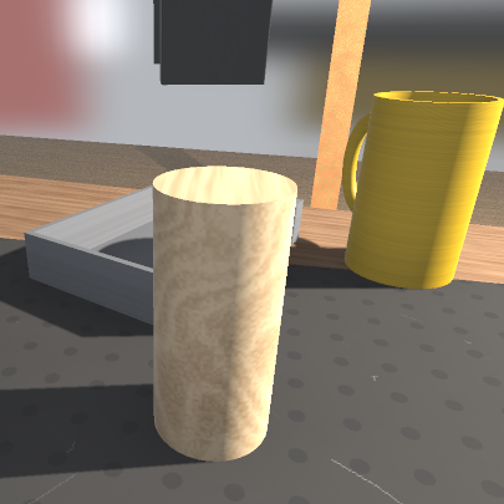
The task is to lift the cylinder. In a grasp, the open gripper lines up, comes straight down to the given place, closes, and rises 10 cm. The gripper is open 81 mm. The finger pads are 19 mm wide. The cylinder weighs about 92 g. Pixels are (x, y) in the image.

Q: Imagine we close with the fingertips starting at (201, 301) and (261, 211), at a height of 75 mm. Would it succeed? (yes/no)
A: yes
